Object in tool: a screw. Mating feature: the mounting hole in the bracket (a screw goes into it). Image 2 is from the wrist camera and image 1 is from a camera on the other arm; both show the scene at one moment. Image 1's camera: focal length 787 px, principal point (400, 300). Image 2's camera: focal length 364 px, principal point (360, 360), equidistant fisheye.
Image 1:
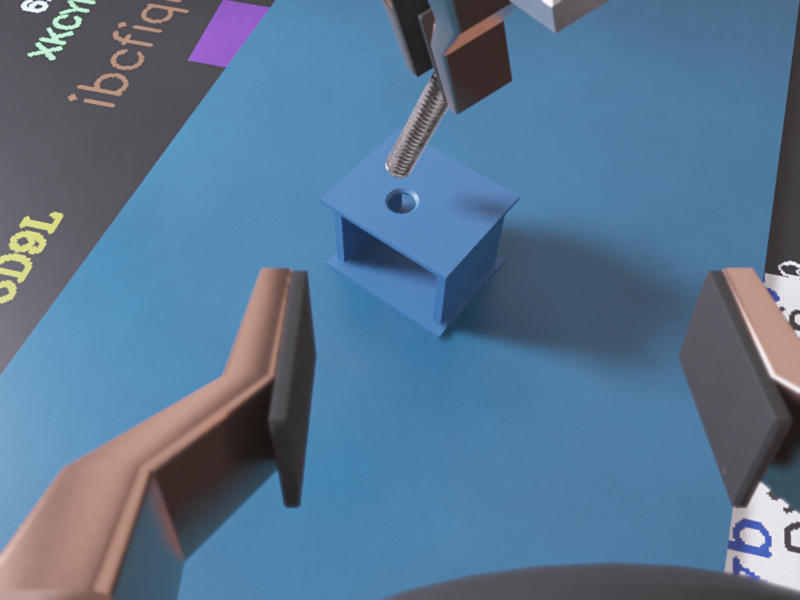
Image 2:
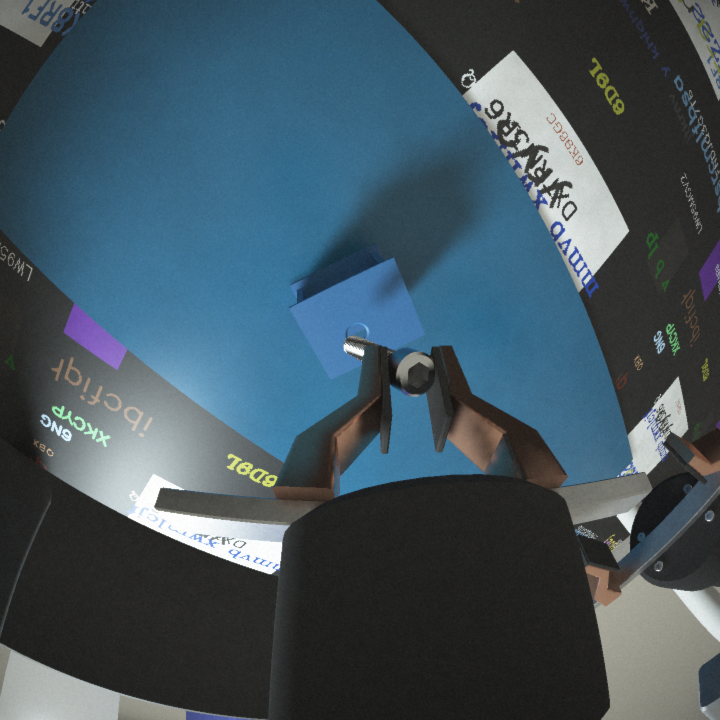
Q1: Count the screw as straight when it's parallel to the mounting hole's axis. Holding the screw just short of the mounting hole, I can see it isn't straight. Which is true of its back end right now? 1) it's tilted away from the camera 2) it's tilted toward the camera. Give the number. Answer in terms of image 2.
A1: 2

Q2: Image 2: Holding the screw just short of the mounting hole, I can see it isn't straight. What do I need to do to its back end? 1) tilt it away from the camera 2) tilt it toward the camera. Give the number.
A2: 1

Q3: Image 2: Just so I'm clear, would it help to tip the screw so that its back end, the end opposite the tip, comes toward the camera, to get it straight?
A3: No

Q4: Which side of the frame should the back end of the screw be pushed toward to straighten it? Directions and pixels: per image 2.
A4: Left

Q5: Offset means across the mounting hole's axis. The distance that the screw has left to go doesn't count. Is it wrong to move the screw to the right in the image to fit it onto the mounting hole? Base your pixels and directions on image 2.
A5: No

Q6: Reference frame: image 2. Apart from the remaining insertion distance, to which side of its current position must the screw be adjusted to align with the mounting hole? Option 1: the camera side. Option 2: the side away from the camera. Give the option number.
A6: 2

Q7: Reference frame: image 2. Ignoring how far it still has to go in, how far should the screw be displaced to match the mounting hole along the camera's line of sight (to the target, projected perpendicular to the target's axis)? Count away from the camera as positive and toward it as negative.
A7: +1 mm

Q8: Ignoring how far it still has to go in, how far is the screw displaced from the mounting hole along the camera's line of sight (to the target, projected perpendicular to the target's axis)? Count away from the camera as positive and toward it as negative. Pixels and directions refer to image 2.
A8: -1 mm
